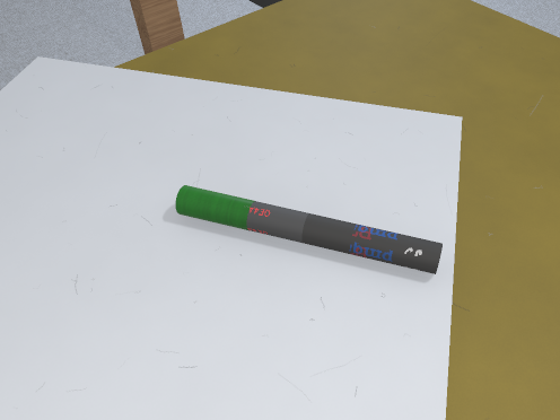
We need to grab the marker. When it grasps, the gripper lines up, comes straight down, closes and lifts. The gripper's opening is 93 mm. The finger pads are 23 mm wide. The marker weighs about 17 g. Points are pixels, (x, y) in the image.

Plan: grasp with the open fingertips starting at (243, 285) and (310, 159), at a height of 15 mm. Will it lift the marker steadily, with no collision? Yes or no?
No
